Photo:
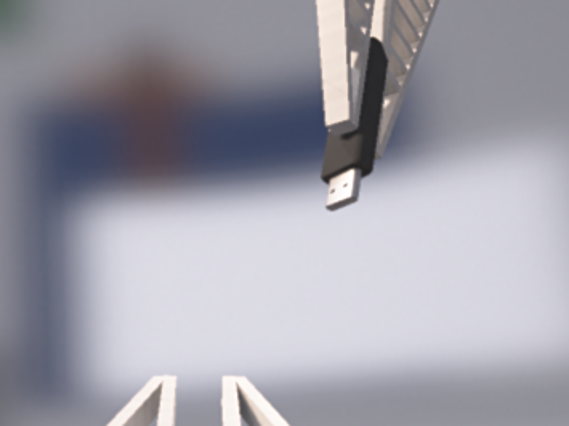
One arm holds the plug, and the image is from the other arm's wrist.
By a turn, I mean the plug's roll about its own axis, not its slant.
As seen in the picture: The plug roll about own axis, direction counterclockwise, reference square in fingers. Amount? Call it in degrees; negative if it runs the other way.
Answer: 17
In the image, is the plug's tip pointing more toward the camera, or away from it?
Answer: Toward
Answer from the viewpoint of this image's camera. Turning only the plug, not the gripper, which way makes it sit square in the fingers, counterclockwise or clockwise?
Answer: Clockwise
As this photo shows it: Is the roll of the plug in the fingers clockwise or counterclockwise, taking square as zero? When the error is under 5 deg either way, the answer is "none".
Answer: Counterclockwise
